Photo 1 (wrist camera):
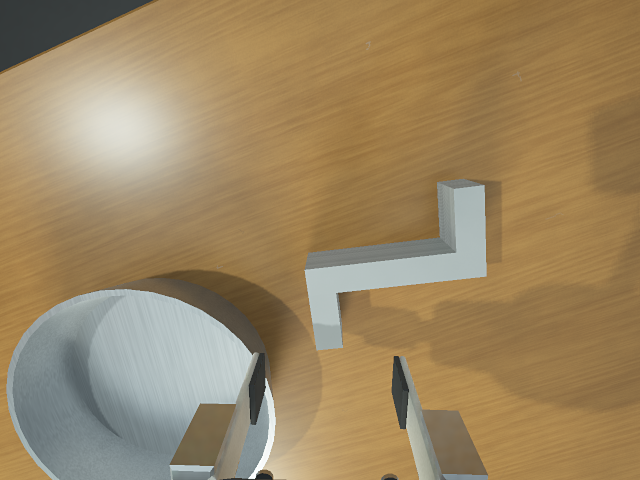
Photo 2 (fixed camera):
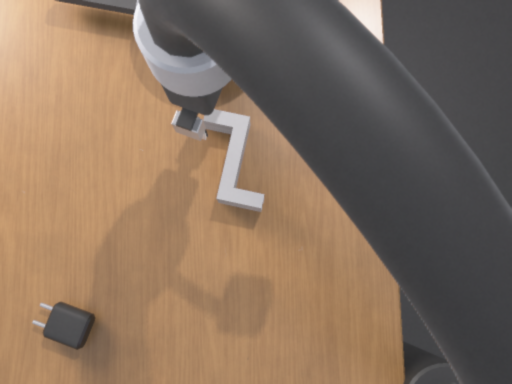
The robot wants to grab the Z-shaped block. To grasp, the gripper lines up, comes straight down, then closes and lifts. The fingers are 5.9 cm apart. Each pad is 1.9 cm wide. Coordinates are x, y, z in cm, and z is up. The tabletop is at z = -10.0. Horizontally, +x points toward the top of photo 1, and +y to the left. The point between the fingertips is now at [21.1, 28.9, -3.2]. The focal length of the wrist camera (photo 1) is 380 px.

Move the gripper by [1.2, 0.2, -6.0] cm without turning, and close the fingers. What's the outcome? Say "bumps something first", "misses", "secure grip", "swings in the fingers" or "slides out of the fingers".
secure grip

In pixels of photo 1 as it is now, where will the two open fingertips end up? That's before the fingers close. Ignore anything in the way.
[277, 295] and [374, 297]

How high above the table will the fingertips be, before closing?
0.8 cm

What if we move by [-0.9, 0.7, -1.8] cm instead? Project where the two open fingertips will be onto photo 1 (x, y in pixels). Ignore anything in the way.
[257, 365] and [371, 368]

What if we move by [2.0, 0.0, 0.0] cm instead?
[263, 331] and [394, 334]
